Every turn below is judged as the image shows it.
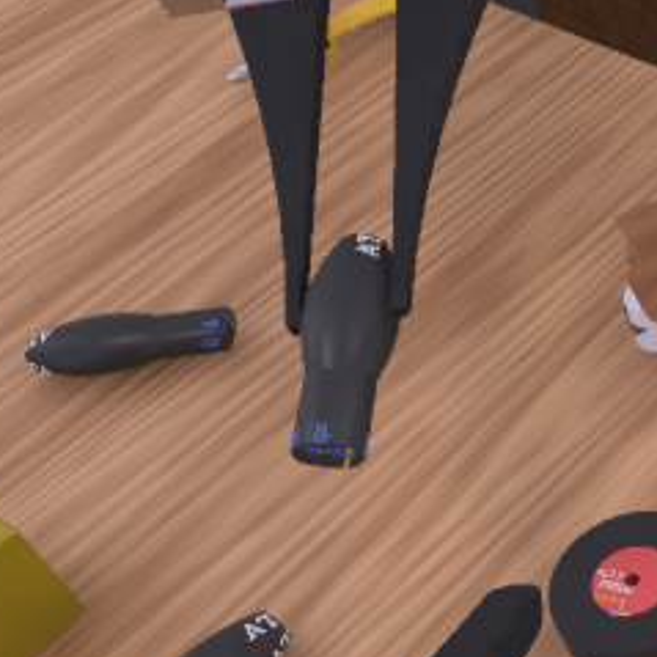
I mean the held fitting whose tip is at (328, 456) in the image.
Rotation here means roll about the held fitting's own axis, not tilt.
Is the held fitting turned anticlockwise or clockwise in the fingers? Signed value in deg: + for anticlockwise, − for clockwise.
-24

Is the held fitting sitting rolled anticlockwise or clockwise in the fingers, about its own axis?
clockwise
